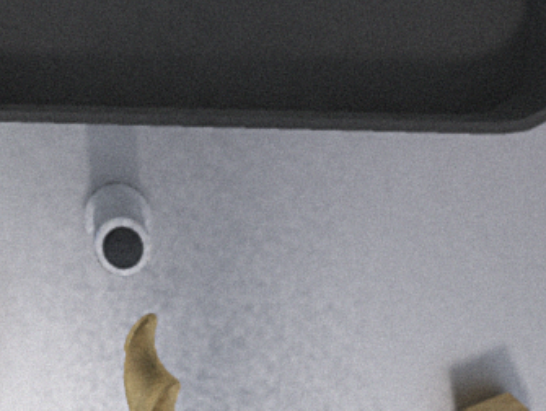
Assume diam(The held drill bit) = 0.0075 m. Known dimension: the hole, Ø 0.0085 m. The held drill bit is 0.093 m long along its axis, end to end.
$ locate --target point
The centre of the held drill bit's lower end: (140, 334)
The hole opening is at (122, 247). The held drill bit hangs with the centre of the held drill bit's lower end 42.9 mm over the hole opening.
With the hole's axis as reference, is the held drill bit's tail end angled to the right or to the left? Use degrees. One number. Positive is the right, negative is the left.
1
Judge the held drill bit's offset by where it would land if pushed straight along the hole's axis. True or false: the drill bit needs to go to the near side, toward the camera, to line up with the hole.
True
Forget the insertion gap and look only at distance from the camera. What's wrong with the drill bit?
Too far from the camera.
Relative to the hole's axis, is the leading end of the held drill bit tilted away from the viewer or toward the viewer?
Toward
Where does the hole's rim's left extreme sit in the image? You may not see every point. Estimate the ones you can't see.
(102, 250)
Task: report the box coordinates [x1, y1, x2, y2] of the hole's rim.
[102, 226, 143, 269]
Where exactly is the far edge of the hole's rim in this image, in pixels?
(126, 269)
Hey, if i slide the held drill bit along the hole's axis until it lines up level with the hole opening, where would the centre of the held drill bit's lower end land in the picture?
(125, 252)
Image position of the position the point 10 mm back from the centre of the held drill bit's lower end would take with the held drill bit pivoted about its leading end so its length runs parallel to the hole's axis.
(146, 362)
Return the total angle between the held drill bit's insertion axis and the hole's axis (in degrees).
7 degrees
